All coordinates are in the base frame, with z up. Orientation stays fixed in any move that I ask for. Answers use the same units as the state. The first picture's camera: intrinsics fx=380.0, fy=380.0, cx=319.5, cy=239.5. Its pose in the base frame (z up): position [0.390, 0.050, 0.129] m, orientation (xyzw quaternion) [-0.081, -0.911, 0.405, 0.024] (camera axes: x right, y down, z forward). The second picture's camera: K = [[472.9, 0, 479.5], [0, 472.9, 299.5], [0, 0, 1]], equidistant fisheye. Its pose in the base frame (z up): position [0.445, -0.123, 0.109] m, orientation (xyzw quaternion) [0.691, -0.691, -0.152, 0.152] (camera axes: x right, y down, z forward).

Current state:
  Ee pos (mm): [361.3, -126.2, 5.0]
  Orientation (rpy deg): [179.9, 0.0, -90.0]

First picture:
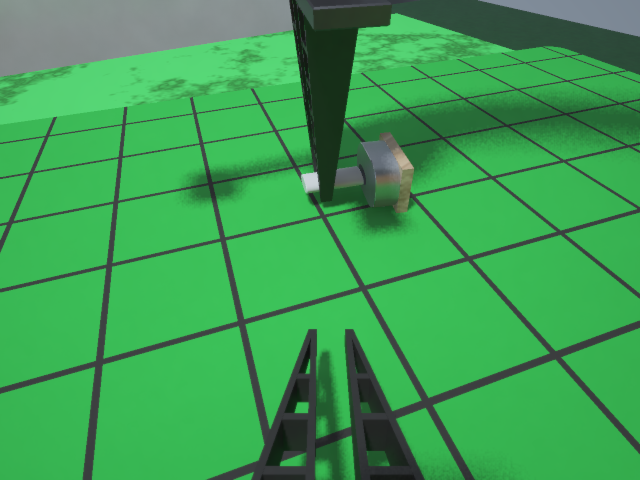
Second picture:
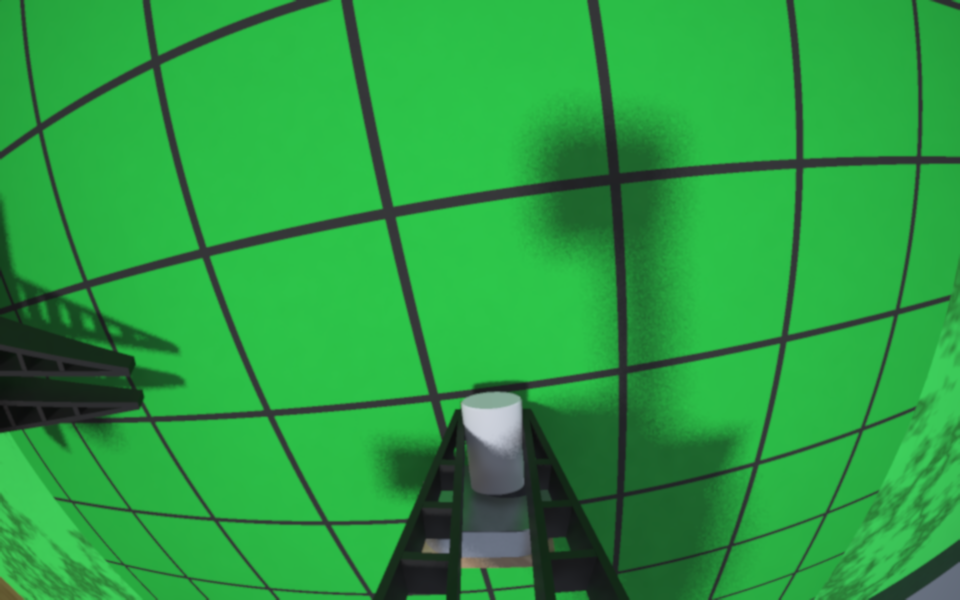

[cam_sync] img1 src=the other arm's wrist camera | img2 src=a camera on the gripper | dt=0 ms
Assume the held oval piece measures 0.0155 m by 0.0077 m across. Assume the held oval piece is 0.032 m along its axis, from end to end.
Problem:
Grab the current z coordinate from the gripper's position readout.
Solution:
5.0
